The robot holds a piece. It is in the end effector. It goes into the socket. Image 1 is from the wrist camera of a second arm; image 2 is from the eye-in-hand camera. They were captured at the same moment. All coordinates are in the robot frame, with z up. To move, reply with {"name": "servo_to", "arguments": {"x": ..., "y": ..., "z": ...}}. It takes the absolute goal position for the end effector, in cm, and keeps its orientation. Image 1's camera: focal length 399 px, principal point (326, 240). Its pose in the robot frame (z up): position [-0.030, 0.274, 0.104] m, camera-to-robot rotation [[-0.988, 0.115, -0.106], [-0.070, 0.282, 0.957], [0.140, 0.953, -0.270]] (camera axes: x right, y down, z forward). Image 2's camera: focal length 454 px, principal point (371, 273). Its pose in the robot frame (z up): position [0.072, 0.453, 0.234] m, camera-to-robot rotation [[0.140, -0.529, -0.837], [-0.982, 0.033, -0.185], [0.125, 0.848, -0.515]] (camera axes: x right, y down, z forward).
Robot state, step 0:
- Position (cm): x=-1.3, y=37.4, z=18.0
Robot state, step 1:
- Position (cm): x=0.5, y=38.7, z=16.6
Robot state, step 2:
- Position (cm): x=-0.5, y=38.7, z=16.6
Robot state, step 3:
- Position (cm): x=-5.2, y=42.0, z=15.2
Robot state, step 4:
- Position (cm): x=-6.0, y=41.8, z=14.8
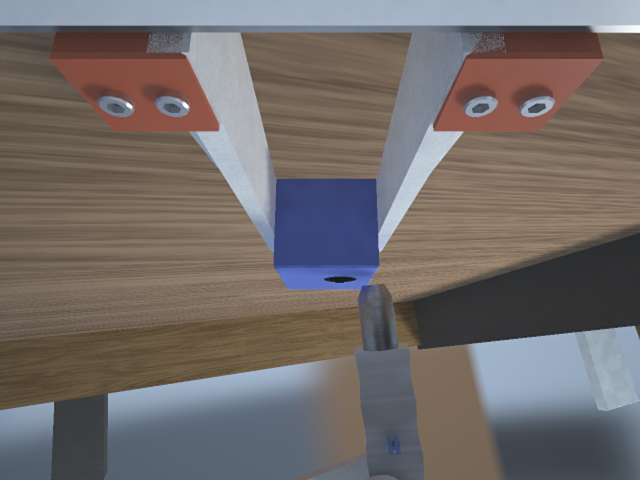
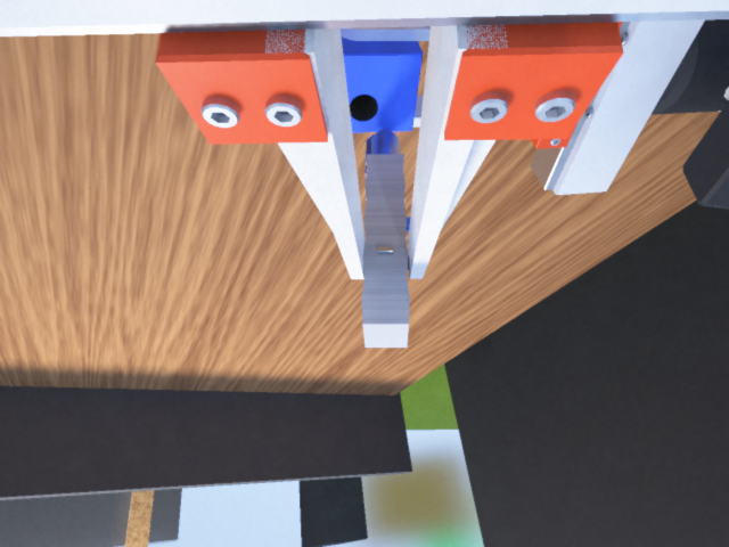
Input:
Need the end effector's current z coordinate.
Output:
14.8
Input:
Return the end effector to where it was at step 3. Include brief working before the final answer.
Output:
Now at x=-6.0, y=41.8, z=14.8
Move by x=0.8, y=0.2, z=0.4
x: -6.0 + 0.8 = -5.2
y: 41.8 + 0.2 = 42.0
z: 14.8 + 0.4 = 15.2
Final answer: {"name": "servo_to", "arguments": {"x": -5.2, "y": 42.0, "z": 15.2}}
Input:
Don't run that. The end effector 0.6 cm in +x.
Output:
{"name": "servo_to", "arguments": {"x": -5.4, "y": 41.8, "z": 14.8}}
